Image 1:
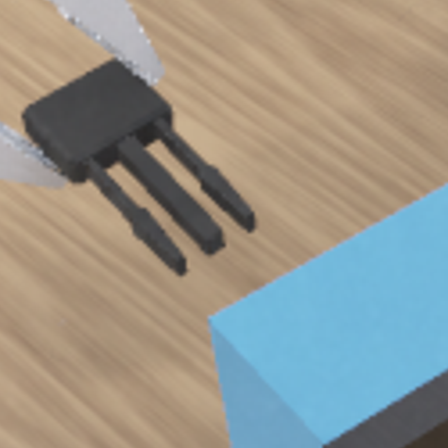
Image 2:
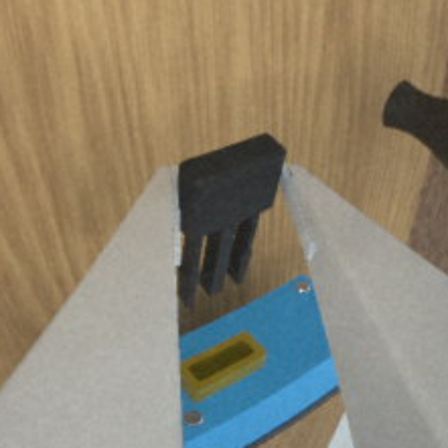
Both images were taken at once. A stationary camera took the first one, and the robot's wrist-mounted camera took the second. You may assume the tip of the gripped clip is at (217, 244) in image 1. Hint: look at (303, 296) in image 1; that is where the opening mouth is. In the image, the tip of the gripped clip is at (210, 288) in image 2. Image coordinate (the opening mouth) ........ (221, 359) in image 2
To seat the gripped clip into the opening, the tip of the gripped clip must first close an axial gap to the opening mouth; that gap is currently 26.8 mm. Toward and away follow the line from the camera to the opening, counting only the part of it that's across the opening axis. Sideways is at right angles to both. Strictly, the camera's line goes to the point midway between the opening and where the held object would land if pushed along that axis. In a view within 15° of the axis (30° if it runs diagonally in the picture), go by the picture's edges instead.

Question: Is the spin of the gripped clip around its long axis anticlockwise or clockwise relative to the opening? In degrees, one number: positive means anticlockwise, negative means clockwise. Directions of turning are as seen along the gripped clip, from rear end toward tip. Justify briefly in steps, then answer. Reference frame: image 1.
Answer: Across its tip, its midline runs from (177, 269) to (255, 220)
Matched to the opening, that would run from (177, 267) to (255, 221)
So it's rolled about 3° clockwise
Answer: -3
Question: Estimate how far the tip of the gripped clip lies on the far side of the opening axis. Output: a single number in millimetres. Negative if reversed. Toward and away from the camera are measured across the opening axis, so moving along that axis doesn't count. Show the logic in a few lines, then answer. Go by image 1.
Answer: Image 1: tip at (217, 244), opening at (303, 296)
Image 2: tip at (210, 288), opening at (221, 359)
Let g be the gap along the axis, d the offset away from image 1's camera, and s the offset to the right in image 1
s ≈ -4.4 mm
In image 1 it looks 17.5 mm out along the axis: 0.79 g - 0.61 d = 17.5
In image 2 it looks 18.7 mm out along the axis: 0.56 g + 0.78 d + 0.28 s = 18.7
Solving: g = 26.9 mm, d = 6.2 mm
Answer: +6.2
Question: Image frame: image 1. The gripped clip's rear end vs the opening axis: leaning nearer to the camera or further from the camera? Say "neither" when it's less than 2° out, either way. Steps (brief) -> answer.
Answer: Tip at (217, 244)
30 mm back along its center line: (124, 146)
If it were straight, that would be at (132, 157)
The difference has a component of 14.6 px nearer to the camera
At about 3.69 px/mm, that's 14.6 / 3.69 = 4.0 mm
Its rear end leans asin(4.0 / 30) = 8° that way, so its tip points further from the camera
Answer: Nearer
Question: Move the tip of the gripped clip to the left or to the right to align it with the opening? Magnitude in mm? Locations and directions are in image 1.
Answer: 4.4 mm right
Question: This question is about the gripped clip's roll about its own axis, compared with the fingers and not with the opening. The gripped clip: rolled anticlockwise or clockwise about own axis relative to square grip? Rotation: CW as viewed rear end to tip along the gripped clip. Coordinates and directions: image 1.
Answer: Anticlockwise
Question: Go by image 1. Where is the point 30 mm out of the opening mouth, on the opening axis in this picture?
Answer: (209, 201)
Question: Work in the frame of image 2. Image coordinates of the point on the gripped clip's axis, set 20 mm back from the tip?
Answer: (219, 241)
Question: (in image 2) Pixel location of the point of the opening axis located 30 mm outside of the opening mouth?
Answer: (233, 296)
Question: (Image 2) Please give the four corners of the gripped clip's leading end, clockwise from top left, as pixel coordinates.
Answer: (176, 293), (232, 269), (242, 283), (186, 308)
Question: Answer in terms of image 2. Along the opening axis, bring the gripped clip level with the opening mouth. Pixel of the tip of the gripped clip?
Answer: (202, 345)
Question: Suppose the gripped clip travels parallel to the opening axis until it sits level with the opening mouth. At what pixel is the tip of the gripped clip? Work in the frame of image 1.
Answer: (299, 330)
